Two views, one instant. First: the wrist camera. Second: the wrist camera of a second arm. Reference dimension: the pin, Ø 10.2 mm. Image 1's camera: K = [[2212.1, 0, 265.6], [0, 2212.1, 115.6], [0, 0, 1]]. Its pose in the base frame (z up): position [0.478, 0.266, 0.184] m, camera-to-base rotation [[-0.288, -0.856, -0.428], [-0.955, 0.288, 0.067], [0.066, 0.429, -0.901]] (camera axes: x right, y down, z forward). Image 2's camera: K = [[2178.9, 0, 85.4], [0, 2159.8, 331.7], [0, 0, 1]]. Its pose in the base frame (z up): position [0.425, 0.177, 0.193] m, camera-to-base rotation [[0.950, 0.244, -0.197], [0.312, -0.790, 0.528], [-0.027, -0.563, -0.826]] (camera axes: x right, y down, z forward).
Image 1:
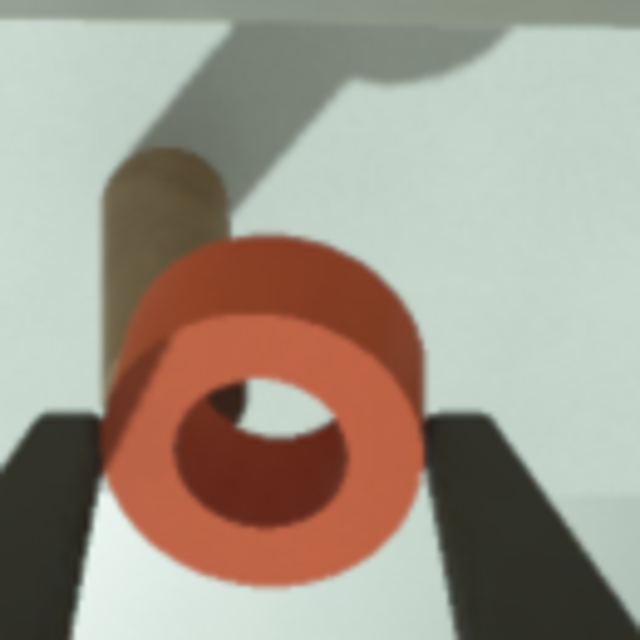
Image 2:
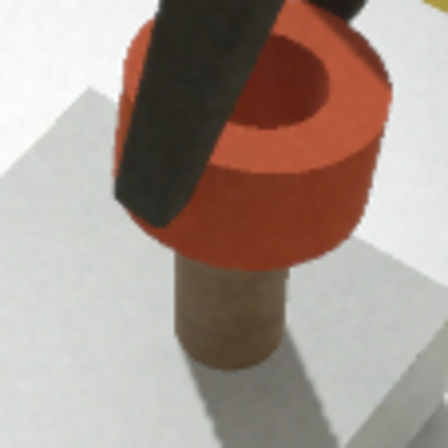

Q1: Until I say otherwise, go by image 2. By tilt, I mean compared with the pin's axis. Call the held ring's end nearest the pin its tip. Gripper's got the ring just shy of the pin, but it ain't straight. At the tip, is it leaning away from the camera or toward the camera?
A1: Toward

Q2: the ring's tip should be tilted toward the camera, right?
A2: no

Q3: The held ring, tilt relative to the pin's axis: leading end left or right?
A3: left

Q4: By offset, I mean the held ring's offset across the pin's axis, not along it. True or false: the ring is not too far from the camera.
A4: True
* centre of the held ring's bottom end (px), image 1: (275,365)
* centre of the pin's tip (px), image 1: (174,397)
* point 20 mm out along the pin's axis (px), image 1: (184,577)
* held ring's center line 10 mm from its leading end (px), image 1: (261,449)
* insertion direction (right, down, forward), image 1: [-0.07, -0.43, 0.90]
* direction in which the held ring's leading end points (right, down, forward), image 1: [0.09, -0.42, 0.90]
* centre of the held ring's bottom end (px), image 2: (240,179)
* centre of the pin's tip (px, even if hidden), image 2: (238,128)
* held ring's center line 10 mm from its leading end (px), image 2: (256,85)
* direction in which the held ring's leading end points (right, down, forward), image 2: [-0.07, 0.66, 0.75]
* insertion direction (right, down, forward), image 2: [0.03, 0.56, 0.83]
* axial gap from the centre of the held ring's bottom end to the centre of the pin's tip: 3 mm
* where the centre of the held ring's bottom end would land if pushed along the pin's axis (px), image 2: (238,204)
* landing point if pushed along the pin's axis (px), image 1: (271,340)

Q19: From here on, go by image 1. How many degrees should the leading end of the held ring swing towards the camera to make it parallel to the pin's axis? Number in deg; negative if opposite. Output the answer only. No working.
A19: 1
